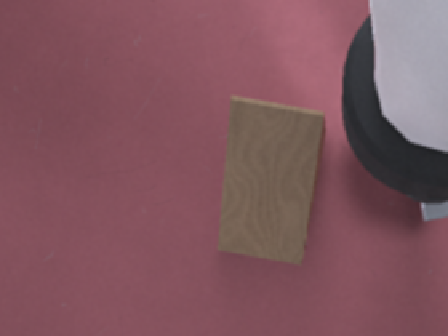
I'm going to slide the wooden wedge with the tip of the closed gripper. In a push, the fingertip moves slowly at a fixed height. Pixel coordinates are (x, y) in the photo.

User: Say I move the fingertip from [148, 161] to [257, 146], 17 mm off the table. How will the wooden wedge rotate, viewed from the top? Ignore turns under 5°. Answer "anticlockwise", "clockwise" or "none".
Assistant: clockwise

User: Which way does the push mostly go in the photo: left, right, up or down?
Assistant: right
